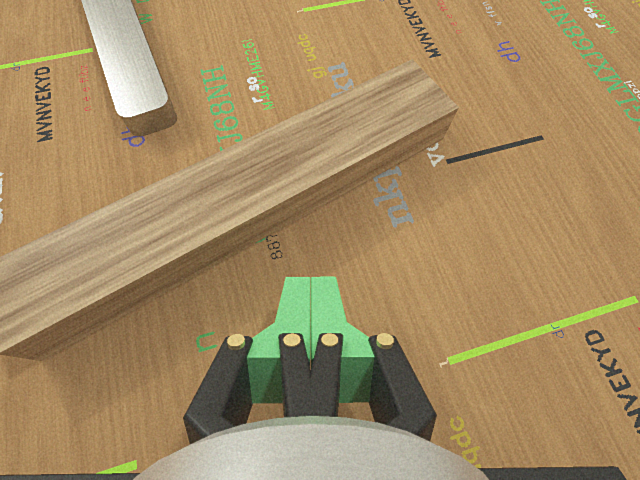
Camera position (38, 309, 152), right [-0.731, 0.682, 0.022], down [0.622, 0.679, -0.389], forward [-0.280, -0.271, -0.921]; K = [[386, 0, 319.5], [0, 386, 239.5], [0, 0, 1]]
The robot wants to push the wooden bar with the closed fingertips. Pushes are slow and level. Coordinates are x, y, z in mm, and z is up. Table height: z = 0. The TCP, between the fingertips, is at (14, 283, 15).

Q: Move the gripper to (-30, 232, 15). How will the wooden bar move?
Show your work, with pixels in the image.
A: The push goes from (310, 298) to (304, 143).
In the image, it goes mostly up.
The center of mass is at (246, 194). Projected to the push's height, it's at (244, 188).
The push's line passes right of the center of mass.
Pushing up, right of the center of mass, turns it counterclockwise.
Answer: It slides, and turns counterclockwise by about 15° (seen from above).

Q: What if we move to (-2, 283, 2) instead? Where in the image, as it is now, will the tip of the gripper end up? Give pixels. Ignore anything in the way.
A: (339, 280)

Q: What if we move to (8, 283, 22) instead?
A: (324, 281)
